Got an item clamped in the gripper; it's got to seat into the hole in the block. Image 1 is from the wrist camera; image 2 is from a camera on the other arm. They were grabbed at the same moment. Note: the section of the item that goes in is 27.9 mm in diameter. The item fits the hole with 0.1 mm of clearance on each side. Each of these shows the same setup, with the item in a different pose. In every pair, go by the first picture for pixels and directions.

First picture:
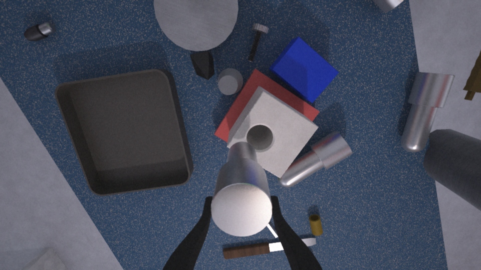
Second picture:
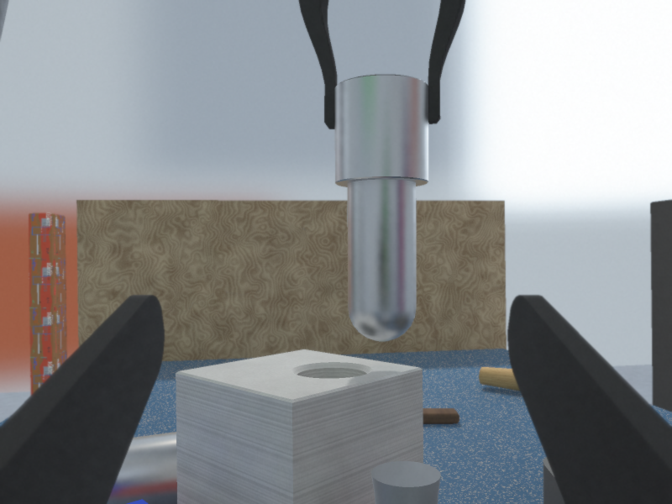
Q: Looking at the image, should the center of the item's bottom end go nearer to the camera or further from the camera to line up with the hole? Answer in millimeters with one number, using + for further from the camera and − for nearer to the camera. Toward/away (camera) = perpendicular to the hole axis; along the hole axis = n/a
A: -7.6
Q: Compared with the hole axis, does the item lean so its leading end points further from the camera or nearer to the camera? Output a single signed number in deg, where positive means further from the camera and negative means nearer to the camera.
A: 0
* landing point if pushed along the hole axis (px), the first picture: (242, 147)
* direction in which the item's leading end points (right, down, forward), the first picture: [0.00, -0.29, 0.96]

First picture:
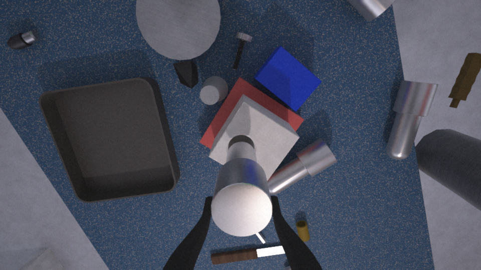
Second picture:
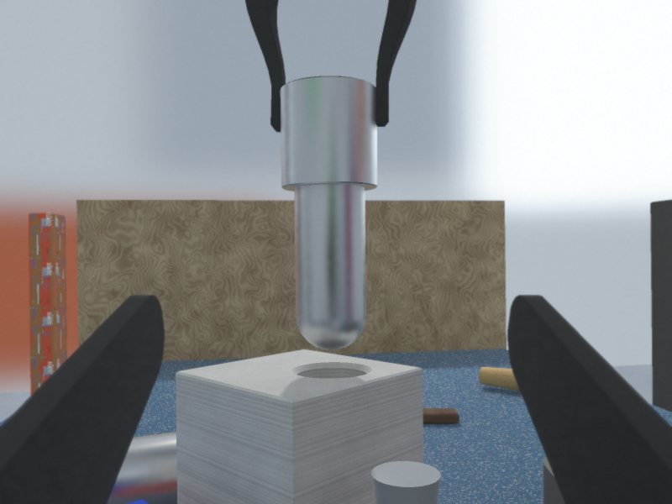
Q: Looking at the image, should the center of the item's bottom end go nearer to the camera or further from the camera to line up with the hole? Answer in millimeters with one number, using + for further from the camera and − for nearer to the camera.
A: 0.0
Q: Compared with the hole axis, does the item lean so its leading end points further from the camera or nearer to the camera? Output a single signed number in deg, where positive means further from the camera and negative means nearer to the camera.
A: 0
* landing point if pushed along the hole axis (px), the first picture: (241, 148)
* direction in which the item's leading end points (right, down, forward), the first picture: [-0.01, -0.29, 0.96]
